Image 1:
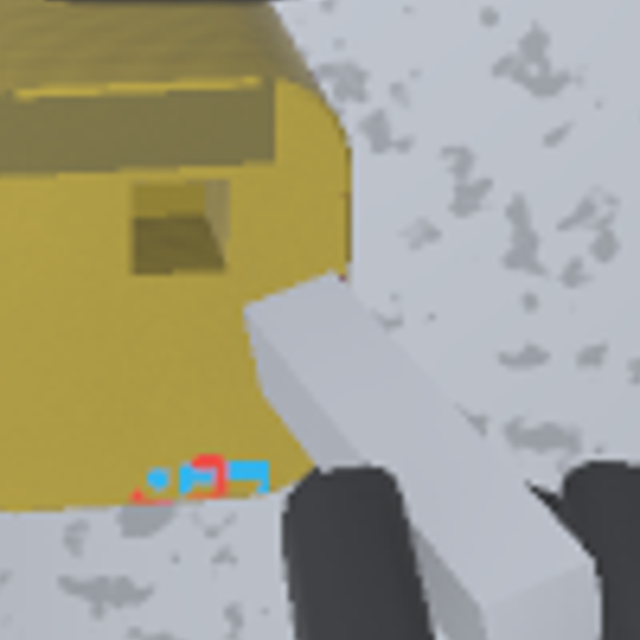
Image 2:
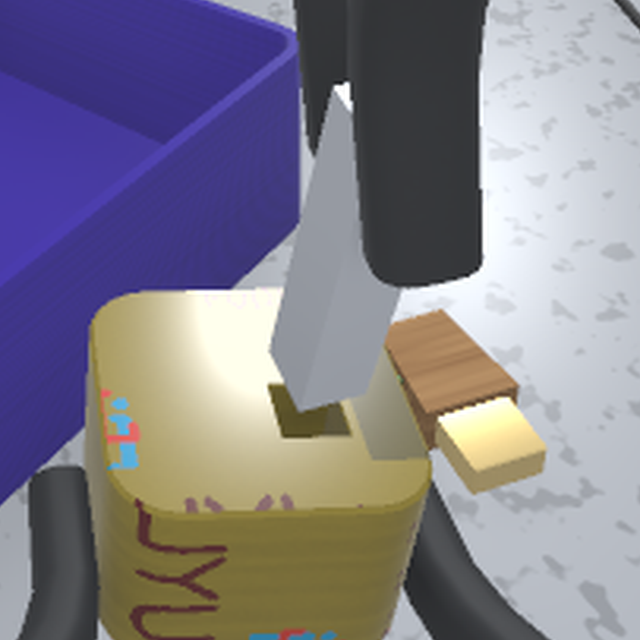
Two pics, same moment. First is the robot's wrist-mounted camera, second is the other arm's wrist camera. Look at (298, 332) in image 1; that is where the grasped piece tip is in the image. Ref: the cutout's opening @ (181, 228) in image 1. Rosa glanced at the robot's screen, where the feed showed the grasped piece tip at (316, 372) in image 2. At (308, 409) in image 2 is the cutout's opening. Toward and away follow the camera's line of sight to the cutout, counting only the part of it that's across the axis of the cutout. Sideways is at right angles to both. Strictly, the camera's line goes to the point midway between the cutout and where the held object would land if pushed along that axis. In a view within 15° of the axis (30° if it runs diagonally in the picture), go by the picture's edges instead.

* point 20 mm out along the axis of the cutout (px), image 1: (229, 355)
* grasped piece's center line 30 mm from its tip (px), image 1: (487, 561)
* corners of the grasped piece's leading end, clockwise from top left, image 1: (241, 307), (334, 271), (353, 357), (262, 393)
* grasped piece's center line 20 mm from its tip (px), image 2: (353, 247)
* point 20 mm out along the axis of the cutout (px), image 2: (333, 275)
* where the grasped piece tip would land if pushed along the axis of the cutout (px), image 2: (300, 456)
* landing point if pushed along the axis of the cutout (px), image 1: (263, 254)
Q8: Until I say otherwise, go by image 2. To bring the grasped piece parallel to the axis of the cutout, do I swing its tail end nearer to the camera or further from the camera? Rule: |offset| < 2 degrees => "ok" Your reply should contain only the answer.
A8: further
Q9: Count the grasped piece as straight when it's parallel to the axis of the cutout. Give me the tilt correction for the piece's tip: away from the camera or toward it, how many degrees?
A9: Toward the camera, 10°
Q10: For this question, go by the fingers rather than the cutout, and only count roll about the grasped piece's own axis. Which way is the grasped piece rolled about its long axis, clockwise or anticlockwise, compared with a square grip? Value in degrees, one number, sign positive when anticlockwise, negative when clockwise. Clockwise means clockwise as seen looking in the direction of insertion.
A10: +14
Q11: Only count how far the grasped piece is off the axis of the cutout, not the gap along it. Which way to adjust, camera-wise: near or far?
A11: Far.
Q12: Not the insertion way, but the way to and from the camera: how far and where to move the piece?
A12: 7.1 mm farther from the camera
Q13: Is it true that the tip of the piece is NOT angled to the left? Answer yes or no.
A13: no
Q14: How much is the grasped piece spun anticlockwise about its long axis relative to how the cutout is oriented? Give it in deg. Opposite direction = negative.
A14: +14
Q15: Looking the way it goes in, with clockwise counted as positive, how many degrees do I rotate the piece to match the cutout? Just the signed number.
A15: +14
